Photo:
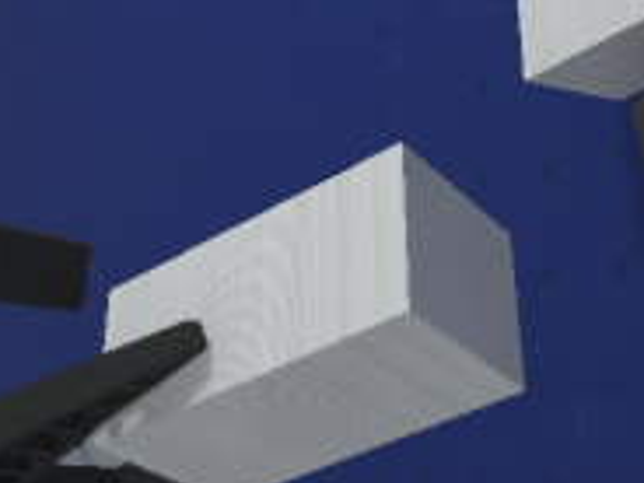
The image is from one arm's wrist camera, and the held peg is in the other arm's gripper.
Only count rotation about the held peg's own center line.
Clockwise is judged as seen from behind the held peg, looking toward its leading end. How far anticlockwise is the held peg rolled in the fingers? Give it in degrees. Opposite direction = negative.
17

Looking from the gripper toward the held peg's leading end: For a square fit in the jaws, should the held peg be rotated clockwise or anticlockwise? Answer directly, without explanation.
Clockwise
